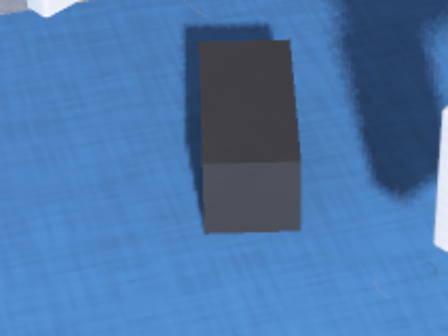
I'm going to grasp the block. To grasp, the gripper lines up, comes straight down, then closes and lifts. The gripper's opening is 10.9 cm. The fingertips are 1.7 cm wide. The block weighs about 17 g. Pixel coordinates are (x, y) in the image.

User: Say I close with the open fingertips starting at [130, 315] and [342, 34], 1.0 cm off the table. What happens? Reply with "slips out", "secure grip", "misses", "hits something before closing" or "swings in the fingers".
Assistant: secure grip
